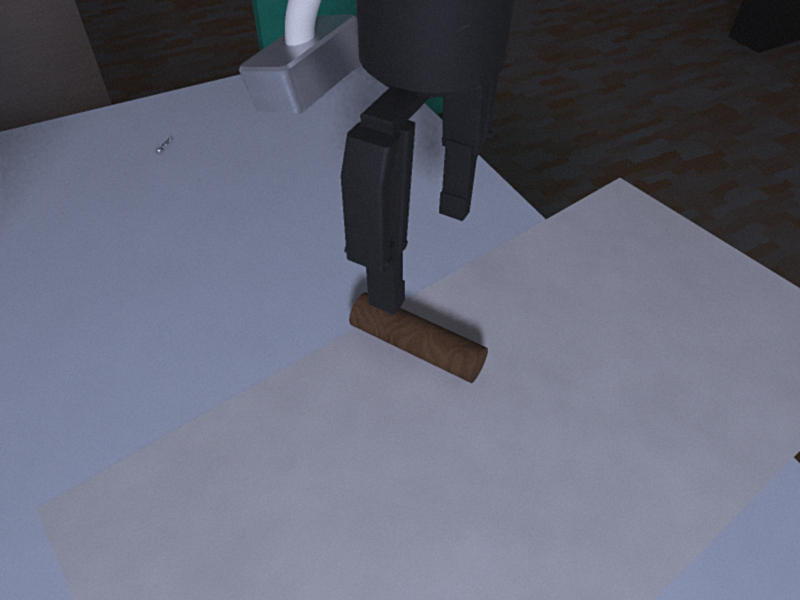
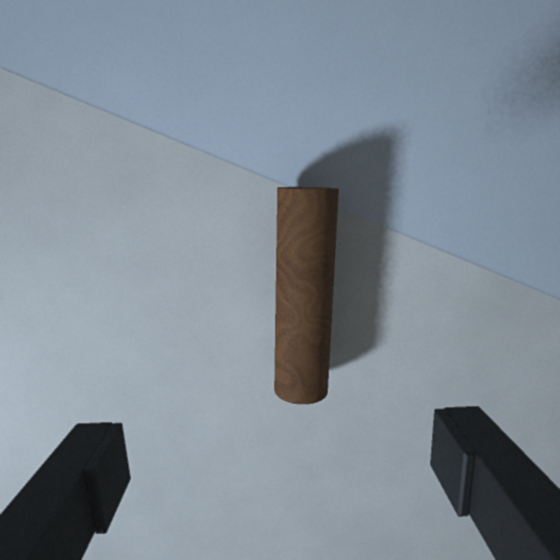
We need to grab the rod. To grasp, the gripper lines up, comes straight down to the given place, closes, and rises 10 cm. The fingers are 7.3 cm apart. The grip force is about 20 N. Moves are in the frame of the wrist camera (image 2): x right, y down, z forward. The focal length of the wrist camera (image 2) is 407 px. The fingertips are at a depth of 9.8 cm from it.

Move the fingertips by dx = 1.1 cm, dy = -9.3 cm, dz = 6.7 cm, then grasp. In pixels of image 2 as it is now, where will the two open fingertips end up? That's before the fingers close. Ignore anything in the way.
(216, 149) and (397, 143)

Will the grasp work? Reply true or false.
false

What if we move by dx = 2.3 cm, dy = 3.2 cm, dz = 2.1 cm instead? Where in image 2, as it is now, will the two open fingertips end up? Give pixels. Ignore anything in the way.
(234, 528) and (482, 516)

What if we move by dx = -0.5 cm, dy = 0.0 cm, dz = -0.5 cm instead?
(97, 460) and (418, 445)
